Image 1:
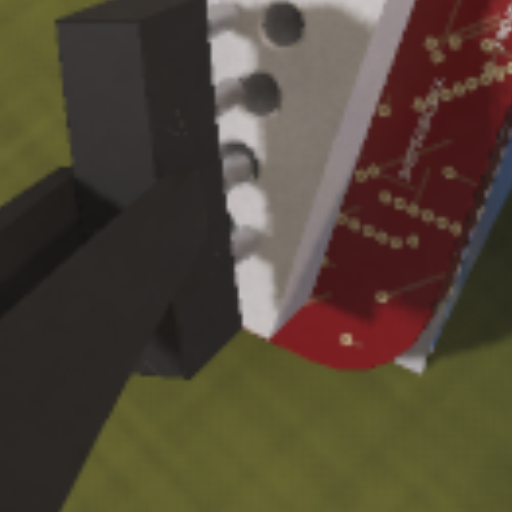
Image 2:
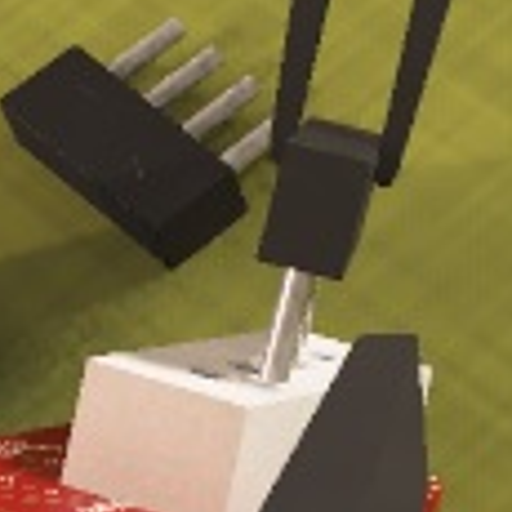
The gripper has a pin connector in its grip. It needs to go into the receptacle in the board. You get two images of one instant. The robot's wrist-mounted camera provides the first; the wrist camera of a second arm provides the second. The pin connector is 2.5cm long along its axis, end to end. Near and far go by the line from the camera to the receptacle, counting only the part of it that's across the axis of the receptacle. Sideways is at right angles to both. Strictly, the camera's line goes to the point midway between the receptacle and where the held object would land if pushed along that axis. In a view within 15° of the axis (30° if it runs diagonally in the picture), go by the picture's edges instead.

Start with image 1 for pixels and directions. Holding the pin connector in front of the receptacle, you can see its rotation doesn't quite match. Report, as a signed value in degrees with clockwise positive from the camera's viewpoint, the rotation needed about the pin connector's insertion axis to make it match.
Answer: +24 degrees
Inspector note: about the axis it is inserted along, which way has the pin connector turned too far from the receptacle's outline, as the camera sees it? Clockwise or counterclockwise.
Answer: counterclockwise
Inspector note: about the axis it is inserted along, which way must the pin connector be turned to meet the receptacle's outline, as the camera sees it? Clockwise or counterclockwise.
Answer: clockwise
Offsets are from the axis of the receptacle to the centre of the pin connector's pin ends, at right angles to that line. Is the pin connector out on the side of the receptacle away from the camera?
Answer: Yes
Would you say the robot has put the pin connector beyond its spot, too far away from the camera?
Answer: Yes
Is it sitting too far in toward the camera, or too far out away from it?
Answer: Too far out away from it
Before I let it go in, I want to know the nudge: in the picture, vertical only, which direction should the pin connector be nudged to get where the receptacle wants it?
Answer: Down
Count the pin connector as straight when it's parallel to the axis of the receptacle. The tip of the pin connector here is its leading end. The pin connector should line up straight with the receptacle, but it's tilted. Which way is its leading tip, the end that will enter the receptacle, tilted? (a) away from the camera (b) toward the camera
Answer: b
